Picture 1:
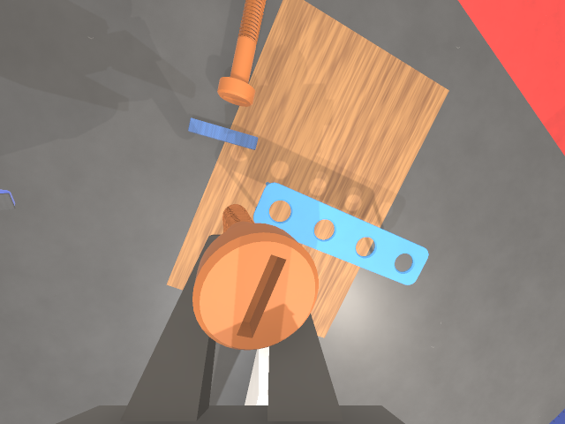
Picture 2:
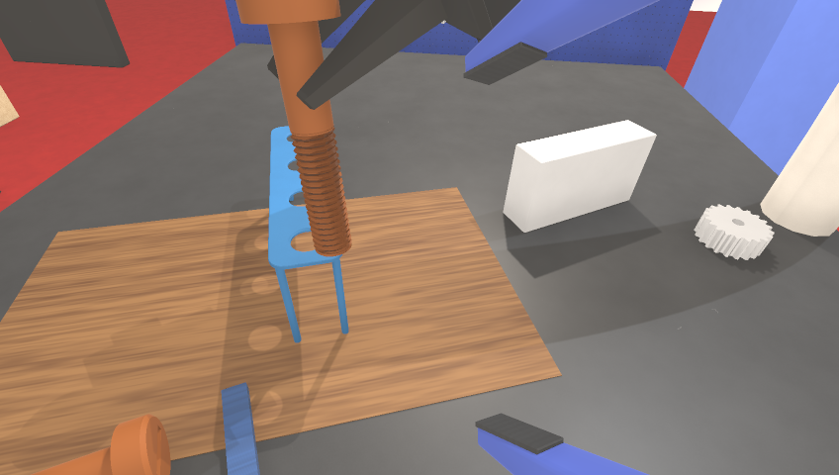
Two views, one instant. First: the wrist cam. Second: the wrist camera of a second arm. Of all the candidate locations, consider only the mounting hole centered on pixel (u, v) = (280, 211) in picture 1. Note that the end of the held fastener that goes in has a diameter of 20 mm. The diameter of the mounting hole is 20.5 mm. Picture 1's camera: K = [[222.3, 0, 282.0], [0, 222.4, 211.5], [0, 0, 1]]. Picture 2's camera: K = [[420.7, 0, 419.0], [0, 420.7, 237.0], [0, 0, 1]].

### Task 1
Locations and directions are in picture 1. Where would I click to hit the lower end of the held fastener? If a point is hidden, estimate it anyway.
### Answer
[235, 215]

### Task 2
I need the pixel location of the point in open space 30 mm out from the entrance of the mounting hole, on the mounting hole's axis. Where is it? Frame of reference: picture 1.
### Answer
[284, 217]

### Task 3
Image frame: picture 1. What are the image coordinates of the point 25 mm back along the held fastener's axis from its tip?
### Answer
[237, 222]

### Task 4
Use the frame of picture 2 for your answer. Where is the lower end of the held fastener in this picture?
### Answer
[333, 246]

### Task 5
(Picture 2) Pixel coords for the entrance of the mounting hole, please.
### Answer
[307, 239]

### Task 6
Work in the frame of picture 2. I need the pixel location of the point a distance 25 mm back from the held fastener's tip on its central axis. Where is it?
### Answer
[326, 204]

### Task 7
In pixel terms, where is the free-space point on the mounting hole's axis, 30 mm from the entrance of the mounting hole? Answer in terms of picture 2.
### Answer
[299, 198]

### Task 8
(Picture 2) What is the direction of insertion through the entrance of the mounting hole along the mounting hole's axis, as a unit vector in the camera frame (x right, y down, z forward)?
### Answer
[-0.03, 0.77, 0.64]

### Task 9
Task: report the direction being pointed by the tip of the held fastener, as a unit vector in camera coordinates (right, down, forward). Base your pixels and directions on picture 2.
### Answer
[0.04, 0.85, 0.53]

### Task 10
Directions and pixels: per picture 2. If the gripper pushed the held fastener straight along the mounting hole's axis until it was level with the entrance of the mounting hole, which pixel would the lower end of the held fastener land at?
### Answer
[337, 276]

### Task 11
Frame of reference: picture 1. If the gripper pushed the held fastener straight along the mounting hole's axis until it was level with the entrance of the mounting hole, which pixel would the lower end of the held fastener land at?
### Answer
[237, 211]

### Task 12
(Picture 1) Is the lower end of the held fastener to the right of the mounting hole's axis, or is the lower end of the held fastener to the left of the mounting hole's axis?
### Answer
left

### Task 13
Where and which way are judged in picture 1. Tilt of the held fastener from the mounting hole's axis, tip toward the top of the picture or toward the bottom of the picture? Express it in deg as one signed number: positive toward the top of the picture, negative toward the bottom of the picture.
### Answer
2

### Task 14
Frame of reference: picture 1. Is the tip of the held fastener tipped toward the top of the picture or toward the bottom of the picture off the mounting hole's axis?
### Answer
up

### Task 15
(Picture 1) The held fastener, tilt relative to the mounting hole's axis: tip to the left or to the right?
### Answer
left

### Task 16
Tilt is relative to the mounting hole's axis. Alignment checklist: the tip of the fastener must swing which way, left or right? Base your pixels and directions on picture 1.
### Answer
right

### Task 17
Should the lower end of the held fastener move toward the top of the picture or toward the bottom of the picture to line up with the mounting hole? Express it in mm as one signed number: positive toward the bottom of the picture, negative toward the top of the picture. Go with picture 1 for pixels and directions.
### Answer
1

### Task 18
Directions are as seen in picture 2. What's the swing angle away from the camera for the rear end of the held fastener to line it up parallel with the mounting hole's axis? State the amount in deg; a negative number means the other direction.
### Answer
-9

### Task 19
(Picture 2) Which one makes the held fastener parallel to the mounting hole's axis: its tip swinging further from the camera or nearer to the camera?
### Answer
further

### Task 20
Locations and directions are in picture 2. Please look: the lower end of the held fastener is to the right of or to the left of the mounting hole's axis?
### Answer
right
